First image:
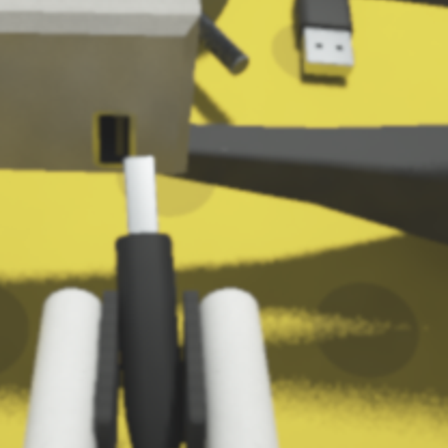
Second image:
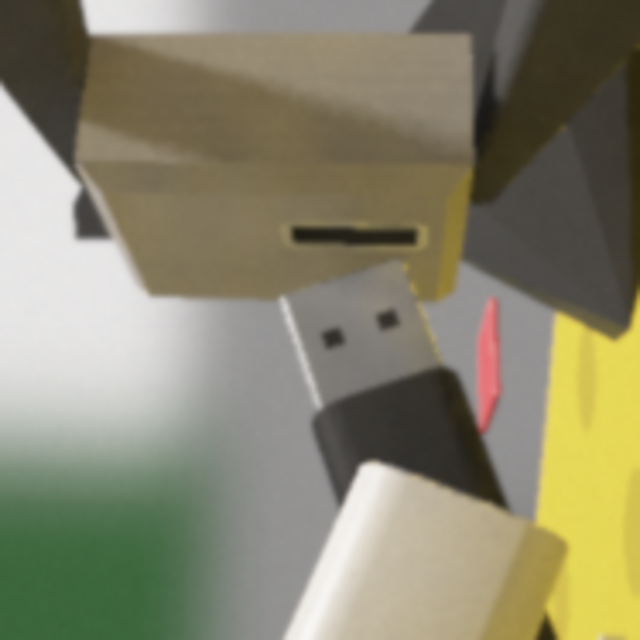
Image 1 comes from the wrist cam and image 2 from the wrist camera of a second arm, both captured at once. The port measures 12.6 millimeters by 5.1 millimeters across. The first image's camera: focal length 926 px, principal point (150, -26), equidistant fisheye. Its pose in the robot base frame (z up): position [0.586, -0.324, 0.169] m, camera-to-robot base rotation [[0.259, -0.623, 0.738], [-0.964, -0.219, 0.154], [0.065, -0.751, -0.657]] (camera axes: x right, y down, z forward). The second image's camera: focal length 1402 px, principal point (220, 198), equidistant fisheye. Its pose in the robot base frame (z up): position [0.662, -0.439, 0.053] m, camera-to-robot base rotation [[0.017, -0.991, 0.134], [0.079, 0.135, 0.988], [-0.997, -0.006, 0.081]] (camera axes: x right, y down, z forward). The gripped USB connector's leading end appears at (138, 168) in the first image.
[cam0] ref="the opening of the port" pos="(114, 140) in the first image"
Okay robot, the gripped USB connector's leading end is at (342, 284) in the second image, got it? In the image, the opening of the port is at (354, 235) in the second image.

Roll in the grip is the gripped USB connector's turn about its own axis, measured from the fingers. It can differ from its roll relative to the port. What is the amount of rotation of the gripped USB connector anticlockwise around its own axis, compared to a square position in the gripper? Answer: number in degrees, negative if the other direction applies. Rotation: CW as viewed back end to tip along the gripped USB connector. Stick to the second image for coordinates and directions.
-0.5
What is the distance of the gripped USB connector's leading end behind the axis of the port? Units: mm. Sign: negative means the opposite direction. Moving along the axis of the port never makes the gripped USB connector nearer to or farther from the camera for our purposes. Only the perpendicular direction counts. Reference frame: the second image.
-4
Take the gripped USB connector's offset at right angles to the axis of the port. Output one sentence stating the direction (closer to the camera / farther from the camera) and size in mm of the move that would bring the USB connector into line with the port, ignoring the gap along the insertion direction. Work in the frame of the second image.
Move it 4 mm farther from the camera.
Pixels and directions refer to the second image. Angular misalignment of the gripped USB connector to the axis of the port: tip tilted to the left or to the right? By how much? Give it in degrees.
Left, 20.1°
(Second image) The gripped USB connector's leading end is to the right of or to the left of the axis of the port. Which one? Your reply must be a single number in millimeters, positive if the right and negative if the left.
-1
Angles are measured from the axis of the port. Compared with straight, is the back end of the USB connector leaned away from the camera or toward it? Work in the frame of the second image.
Toward the camera
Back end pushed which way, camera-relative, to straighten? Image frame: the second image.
Away from the camera.
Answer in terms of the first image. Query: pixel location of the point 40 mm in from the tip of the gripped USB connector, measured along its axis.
(154, 424)
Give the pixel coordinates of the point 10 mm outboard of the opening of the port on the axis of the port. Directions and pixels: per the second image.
(351, 332)
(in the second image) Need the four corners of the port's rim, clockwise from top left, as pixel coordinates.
(289, 225), (419, 227), (417, 246), (292, 244)
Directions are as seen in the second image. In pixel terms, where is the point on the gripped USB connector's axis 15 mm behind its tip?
(394, 427)
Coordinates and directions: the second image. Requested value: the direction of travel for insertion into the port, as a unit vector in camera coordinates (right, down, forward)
[0.06, -0.92, 0.39]
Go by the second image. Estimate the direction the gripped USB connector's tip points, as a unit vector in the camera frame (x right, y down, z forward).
[-0.28, -0.84, 0.47]
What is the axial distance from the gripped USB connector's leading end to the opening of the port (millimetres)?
7 mm
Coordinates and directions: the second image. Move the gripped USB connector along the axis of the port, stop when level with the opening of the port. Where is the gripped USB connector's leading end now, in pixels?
(344, 220)
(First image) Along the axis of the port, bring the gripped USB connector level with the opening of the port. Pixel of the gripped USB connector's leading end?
(138, 137)
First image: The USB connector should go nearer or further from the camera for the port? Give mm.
Further, 1 mm.
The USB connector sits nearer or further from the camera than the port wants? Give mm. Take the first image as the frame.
Nearer, 1 mm.
